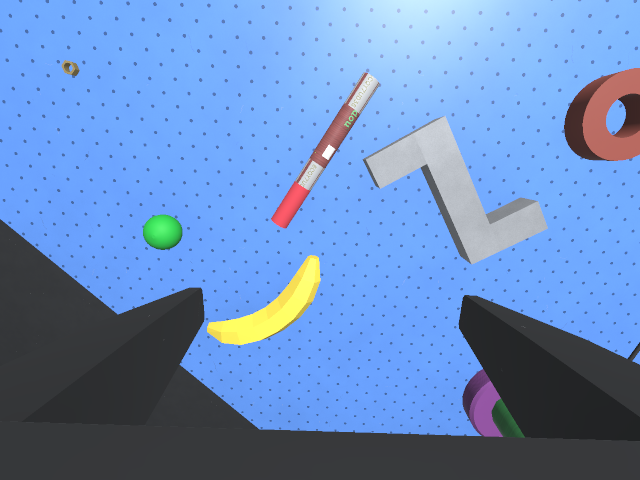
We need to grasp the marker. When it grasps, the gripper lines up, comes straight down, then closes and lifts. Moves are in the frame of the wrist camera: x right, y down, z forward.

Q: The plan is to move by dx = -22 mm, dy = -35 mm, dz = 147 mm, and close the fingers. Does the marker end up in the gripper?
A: No
